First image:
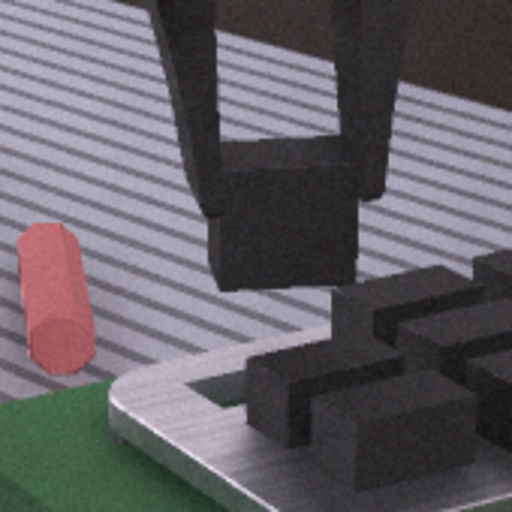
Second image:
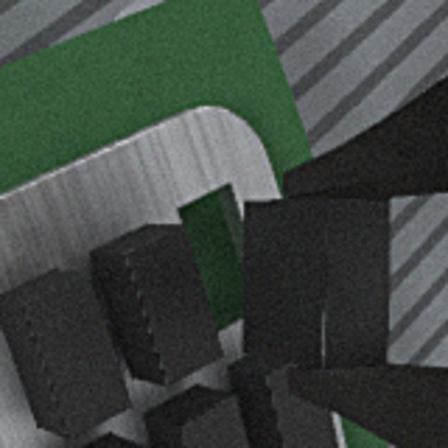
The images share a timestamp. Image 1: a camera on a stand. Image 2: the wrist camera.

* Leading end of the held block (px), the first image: (281, 273)
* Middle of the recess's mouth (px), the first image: (261, 382)
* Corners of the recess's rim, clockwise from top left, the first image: (182, 383), (298, 356), (340, 381), (223, 409)
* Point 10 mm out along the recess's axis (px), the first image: (261, 328)
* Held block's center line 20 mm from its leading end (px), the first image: (283, 165)
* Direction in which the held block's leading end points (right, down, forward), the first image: [0.04, 0.93, 0.36]
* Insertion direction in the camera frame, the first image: [0.04, 0.96, 0.29]
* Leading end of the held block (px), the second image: (274, 276)
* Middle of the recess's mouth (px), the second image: (224, 257)
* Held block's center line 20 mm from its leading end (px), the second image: (349, 282)
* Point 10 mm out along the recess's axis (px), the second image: (256, 258)
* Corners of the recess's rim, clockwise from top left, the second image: (176, 208), (230, 181), (268, 304), (216, 333)
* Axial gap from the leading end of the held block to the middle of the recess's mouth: 22 mm
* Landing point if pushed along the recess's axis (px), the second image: (199, 271)
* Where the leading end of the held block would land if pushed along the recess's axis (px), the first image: (281, 394)

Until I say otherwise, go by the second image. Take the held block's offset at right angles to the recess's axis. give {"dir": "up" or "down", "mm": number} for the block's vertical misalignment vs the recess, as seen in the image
{"dir": "down", "mm": 3}

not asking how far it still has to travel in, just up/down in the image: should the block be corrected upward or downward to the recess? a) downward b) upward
b

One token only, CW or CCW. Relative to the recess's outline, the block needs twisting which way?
CCW

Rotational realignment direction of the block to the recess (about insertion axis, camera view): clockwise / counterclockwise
counterclockwise

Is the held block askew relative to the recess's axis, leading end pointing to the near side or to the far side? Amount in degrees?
Far side, 4°

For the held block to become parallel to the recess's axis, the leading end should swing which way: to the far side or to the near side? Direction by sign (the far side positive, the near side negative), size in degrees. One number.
-4

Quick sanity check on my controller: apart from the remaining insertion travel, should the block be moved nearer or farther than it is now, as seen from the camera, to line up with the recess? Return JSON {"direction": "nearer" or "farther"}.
{"direction": "farther"}

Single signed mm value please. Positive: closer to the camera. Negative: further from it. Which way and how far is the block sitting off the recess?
5

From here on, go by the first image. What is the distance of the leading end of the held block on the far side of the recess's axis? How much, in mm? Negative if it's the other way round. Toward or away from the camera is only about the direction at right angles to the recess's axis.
-5

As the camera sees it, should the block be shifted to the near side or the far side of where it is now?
the far side

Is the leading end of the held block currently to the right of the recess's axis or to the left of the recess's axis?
Right

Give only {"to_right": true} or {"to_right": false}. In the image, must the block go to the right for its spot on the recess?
{"to_right": false}
